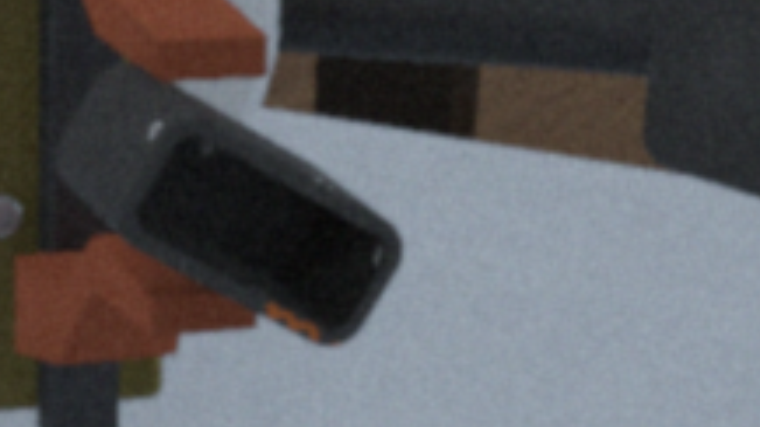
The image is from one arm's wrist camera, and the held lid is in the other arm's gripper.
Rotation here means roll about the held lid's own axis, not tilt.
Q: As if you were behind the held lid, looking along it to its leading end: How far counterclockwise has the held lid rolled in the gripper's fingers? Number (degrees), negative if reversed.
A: +31
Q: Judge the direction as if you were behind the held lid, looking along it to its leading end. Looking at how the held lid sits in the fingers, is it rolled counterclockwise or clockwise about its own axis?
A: Counterclockwise
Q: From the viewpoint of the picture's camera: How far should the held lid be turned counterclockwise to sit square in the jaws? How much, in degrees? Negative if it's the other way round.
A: +31
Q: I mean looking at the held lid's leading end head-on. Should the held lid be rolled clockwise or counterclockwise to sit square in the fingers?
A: Counterclockwise
